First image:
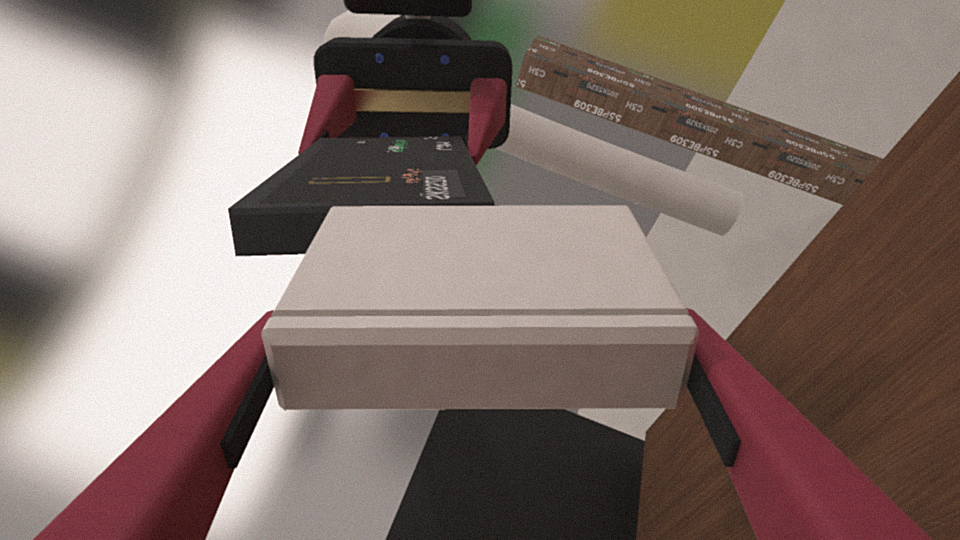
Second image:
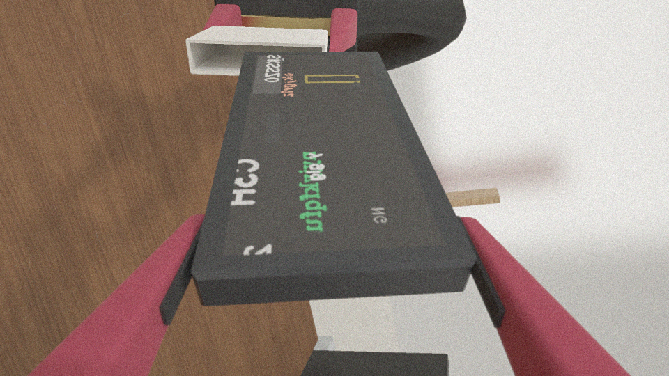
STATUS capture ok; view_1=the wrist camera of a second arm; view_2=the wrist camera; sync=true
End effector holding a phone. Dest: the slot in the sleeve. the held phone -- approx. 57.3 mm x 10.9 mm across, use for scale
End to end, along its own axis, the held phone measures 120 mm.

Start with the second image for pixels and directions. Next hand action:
Tilt the phone's tail end 5° to the left and 10° toward the top of the picture, pivoting on its tip. Move the phone 25.1 mm to the left and 0.8 mm toward the top of the picture. Then slide it straight in.
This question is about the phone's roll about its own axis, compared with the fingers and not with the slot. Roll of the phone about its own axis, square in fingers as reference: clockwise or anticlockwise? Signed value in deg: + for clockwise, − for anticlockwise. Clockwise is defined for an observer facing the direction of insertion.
1
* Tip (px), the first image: (365, 230)
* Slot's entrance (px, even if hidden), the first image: (479, 238)
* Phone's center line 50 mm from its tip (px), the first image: (380, 184)
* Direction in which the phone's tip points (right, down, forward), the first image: [0.10, 0.35, -0.93]
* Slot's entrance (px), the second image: (256, 59)
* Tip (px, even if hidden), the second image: (312, 62)
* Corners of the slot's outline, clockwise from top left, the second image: (189, 42), (322, 47), (321, 75), (193, 70)
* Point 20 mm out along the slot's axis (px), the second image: (248, 69)
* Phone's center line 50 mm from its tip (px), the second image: (318, 118)
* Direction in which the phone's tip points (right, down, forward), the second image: [-0.09, -0.63, 0.77]
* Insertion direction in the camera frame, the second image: [0.00, -0.49, 0.87]
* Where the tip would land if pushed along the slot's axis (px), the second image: (312, 61)
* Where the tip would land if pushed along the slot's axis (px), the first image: (362, 238)
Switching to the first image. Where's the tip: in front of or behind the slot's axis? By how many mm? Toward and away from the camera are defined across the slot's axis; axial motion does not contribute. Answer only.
Behind, 5.6 mm
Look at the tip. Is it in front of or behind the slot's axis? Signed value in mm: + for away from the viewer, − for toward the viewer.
5.6
